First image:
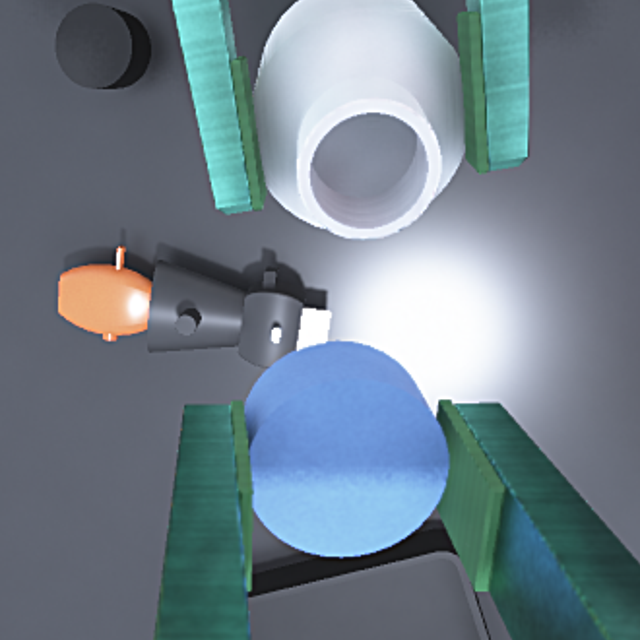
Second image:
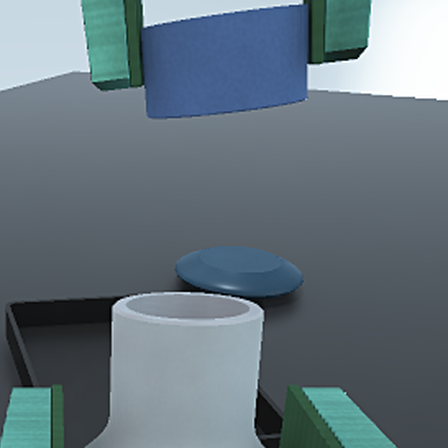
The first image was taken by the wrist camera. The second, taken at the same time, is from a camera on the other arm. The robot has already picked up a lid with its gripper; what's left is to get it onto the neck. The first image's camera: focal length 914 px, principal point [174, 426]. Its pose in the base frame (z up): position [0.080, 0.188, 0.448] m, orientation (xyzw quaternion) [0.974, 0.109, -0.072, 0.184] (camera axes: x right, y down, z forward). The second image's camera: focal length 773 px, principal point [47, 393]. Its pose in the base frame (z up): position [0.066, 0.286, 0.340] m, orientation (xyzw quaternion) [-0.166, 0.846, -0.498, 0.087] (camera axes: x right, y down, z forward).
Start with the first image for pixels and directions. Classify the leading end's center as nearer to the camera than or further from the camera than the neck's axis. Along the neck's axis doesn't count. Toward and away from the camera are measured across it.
further
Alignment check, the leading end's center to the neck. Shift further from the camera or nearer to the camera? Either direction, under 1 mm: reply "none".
nearer
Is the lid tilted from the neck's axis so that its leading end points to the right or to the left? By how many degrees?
left, 7°
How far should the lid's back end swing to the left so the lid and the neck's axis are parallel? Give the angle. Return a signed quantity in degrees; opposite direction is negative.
7
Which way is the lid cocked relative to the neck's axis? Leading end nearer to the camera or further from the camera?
further
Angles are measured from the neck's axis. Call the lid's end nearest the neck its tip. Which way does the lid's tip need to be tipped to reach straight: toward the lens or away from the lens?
Toward the lens, by 4°.
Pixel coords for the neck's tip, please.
[368, 172]
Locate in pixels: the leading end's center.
[332, 426]
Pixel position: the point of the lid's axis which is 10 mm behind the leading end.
[341, 457]
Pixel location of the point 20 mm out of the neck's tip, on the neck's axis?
[376, 211]
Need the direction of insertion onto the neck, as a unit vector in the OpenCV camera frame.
[0.12, -0.51, 0.85]
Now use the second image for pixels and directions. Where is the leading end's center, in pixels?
[225, 108]
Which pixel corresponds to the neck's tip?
[187, 305]
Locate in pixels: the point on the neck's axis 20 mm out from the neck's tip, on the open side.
[194, 168]
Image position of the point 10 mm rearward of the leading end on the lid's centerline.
[223, 46]
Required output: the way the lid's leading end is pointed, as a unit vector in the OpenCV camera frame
[0.12, 0.92, 0.38]
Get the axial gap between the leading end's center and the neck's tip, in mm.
29 mm
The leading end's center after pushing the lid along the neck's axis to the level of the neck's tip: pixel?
[214, 274]
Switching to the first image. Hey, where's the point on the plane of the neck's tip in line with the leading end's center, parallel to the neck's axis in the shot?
[328, 342]
